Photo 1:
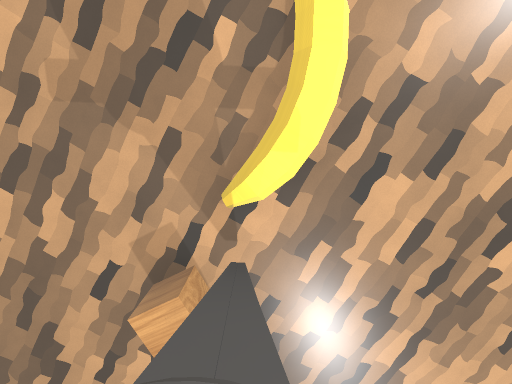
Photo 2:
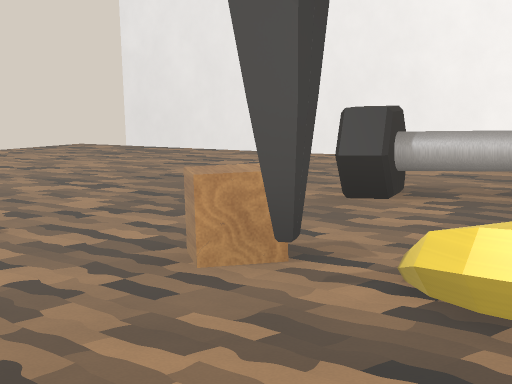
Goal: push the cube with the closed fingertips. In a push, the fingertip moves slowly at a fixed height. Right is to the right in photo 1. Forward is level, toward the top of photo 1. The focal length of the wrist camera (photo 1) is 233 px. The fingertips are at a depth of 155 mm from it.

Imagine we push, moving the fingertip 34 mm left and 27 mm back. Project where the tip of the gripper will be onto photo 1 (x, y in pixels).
(188, 301)

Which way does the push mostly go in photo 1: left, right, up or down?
left

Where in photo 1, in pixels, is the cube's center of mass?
(178, 310)

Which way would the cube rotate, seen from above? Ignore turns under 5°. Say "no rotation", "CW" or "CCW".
no rotation
